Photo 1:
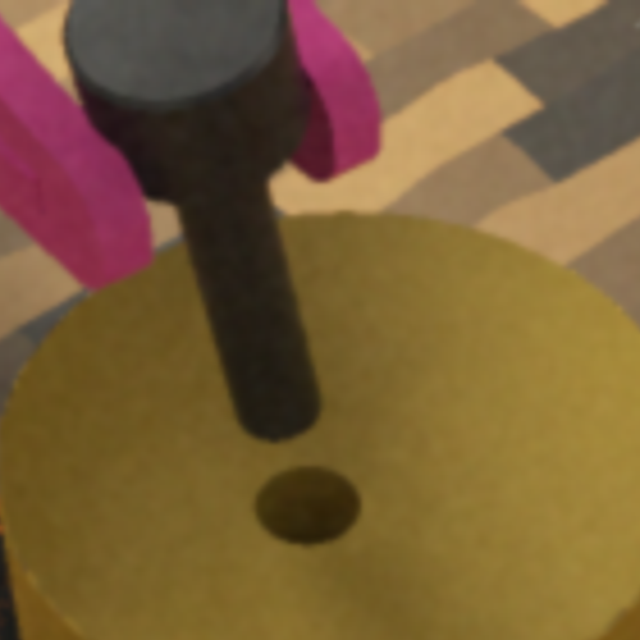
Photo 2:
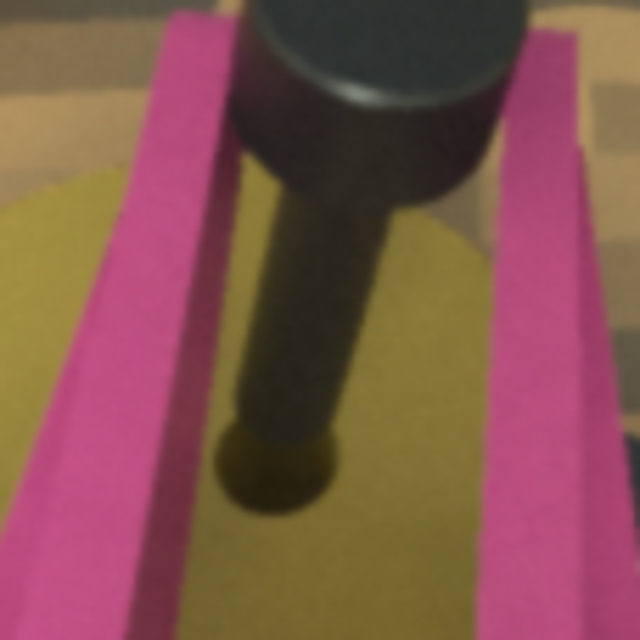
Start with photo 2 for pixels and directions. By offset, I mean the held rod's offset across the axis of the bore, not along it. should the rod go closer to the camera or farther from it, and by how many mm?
farther from the camera, 1.8 mm
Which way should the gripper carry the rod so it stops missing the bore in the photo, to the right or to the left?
It should carry it to the left.
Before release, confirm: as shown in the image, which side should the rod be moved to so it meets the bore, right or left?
Left
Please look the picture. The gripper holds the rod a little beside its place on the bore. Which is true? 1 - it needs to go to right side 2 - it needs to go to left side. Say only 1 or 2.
2
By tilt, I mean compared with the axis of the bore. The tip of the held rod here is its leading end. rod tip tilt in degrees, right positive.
-11
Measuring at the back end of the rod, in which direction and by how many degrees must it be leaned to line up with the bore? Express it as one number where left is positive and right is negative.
+11°
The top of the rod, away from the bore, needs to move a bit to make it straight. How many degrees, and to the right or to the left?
11° to the left
